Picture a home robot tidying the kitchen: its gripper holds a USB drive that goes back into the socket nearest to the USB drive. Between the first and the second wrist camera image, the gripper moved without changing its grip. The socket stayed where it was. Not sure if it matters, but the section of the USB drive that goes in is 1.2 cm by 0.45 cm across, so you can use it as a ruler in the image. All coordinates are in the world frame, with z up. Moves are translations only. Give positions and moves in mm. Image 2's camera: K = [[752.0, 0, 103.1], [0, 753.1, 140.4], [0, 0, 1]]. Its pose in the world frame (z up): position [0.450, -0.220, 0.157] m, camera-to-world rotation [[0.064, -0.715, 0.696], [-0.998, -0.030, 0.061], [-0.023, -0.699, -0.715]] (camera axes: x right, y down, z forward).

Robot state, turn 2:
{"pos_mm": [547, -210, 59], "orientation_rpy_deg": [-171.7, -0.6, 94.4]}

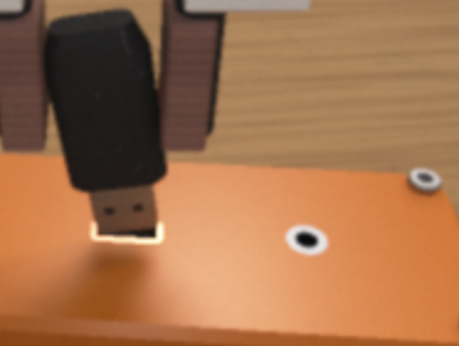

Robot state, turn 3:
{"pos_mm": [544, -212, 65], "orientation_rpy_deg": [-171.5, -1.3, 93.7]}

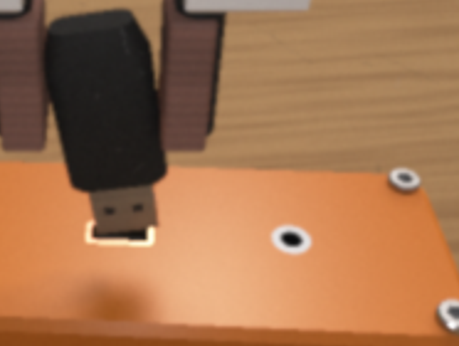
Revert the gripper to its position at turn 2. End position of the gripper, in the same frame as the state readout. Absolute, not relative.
[547, -210, 59]
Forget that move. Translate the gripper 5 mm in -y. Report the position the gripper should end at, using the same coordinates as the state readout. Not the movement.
[544, -217, 65]
